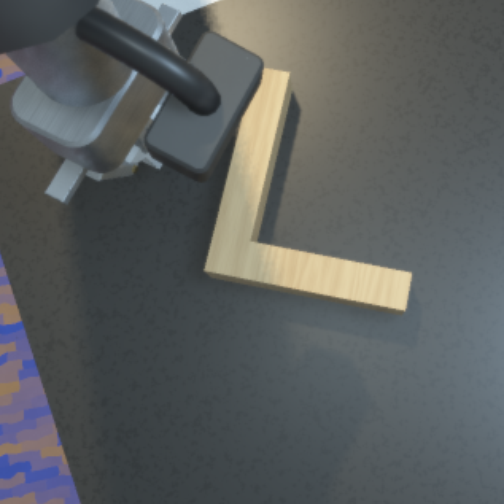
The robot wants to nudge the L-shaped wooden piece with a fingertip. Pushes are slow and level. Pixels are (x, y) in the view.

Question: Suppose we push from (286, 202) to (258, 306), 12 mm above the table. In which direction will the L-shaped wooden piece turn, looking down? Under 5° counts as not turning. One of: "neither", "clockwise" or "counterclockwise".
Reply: neither
